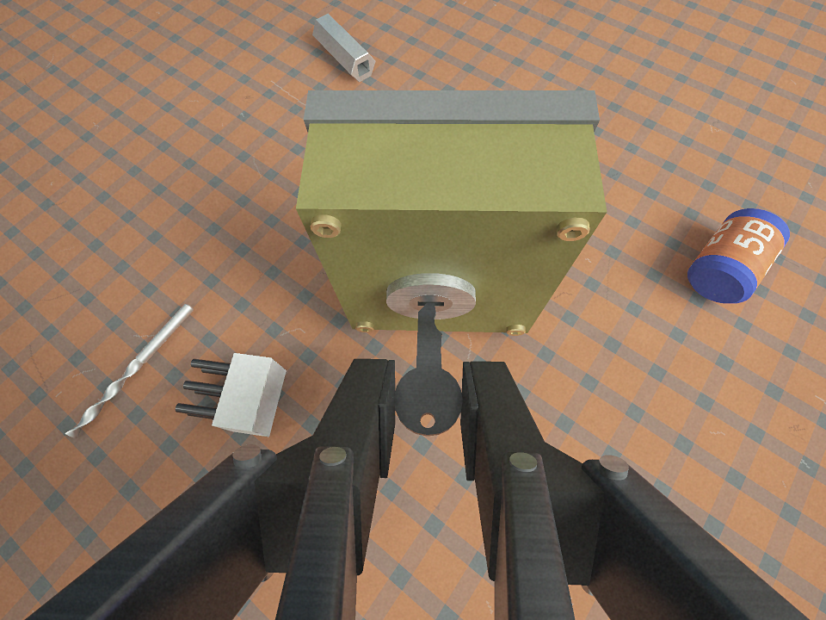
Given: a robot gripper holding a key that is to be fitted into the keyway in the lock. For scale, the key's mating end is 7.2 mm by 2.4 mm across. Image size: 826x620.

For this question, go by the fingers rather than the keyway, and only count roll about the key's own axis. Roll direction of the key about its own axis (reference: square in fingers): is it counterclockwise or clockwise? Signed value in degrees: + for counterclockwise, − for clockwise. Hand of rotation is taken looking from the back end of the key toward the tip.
0
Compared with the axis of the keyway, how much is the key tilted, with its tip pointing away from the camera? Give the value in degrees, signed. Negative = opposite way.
0
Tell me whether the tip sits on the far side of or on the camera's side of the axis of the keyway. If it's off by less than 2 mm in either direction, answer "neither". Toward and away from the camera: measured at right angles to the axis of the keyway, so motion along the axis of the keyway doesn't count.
neither
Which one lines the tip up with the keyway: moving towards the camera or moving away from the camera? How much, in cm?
0.02 cm towards
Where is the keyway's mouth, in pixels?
x=430, y=303
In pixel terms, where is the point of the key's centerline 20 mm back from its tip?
x=428, y=369
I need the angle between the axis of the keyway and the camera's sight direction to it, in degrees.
67
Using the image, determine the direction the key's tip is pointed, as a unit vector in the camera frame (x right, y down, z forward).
[0.04, -0.92, 0.38]
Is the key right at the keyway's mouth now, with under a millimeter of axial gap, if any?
yes
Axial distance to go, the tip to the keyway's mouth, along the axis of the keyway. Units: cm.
0.02 cm
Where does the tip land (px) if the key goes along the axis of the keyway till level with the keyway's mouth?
x=430, y=303
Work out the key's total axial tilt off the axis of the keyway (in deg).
0
